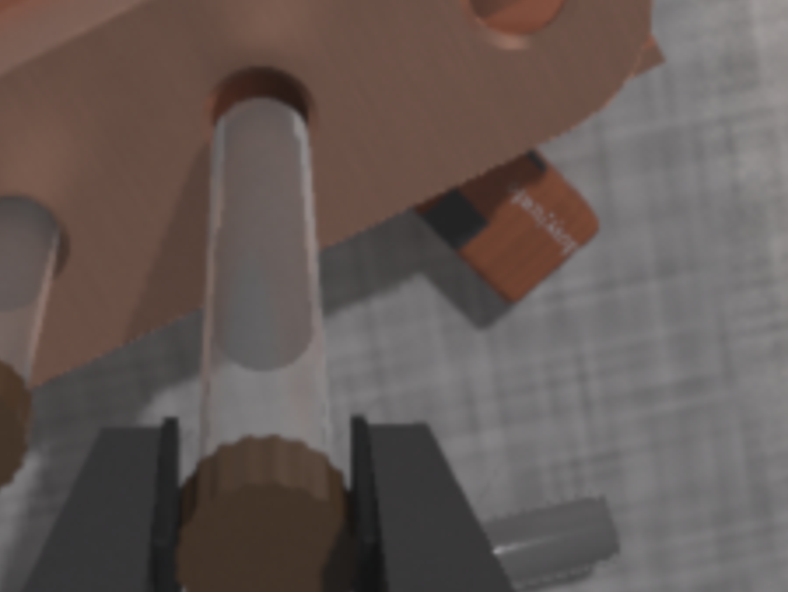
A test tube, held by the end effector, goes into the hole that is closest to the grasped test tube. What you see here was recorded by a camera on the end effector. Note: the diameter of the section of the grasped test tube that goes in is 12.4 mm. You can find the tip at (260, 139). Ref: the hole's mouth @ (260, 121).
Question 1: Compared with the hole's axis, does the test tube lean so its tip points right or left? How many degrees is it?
0 deg
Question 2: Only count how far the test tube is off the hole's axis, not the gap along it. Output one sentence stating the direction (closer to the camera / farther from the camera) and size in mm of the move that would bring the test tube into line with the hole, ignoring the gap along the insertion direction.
Move it 0.8 mm farther from the camera.
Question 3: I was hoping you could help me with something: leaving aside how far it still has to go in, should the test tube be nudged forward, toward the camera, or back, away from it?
back
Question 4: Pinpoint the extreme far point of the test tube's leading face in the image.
(261, 179)
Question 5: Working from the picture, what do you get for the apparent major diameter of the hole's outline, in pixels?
97 px
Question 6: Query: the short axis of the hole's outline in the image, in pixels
89 px
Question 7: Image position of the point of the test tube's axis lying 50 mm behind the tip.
(263, 330)
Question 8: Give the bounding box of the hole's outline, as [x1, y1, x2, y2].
[212, 76, 308, 165]
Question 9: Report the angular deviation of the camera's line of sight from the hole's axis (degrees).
23 deg
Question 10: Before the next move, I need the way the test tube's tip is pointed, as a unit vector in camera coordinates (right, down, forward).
[0.00, -0.31, 0.95]
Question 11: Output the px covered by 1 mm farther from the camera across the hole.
6.9
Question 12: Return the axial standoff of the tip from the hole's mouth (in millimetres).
8.2 mm
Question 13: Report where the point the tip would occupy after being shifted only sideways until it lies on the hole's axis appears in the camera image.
(260, 145)
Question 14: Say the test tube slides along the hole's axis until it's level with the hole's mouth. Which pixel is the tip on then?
(260, 115)
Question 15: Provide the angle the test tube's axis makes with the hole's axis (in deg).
0 deg
